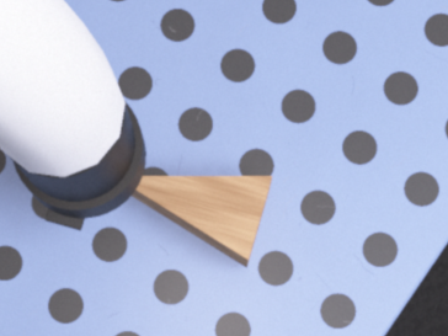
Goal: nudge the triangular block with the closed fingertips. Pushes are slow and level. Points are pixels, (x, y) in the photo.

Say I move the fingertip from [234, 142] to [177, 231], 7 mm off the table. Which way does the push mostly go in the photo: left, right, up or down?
down

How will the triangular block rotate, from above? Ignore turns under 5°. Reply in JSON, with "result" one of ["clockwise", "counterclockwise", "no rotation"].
{"result": "counterclockwise"}
